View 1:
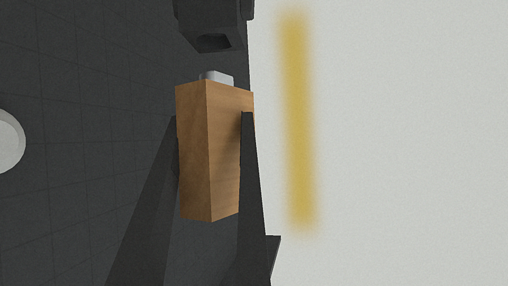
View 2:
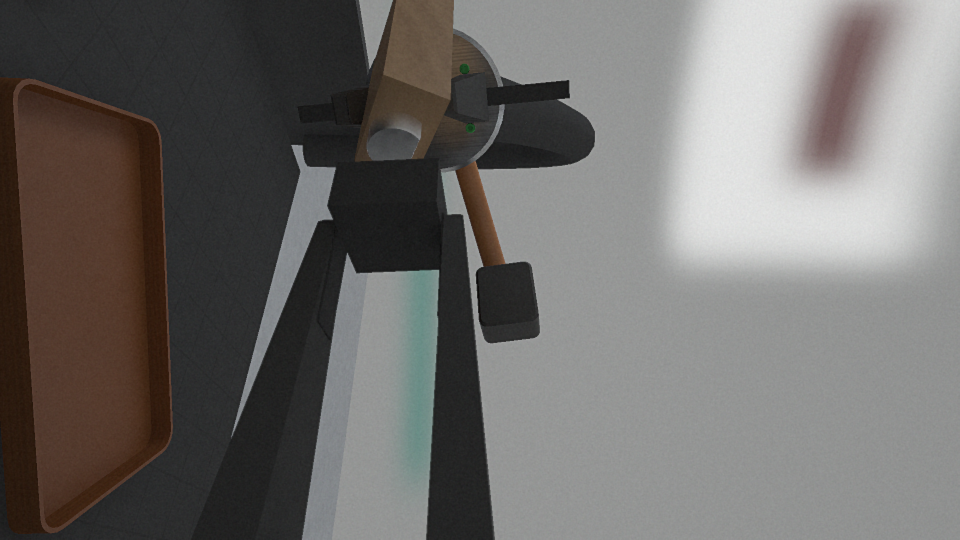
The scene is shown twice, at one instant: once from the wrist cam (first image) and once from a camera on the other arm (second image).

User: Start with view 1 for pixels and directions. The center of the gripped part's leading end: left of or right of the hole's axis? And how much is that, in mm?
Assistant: left, 0.7 mm
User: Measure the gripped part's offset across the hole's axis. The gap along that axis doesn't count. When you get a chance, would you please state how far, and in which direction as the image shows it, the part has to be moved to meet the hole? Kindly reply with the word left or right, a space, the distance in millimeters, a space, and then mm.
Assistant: right 0.7 mm
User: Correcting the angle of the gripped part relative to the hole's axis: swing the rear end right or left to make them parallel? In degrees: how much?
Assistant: 0.0 degrees
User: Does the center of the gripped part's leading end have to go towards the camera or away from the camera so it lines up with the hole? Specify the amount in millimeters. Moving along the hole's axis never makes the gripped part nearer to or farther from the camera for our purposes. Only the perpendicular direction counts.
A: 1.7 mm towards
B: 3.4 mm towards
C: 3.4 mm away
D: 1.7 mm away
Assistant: B
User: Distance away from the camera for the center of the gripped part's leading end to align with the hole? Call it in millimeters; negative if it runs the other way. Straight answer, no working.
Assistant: -3.4
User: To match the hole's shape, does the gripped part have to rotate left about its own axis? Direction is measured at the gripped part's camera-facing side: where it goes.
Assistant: no
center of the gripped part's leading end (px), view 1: (216, 75)
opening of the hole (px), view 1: (216, 41)
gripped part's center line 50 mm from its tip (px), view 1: (220, 173)
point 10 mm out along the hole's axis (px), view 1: (217, 61)
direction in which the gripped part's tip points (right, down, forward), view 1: [-0.05, -1.00, 0.02]
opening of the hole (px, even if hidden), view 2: (398, 196)
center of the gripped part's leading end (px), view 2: (396, 151)
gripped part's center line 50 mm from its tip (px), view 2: (408, 58)
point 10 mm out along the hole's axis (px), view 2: (401, 172)
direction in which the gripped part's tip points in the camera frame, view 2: [0.03, 0.81, -0.59]
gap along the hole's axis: 15.9 mm
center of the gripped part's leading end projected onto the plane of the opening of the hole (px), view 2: (391, 189)
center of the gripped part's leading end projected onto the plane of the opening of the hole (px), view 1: (215, 44)
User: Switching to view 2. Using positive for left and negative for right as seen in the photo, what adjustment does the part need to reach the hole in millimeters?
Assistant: -2.3 mm
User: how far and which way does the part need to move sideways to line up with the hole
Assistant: 2.3 mm right
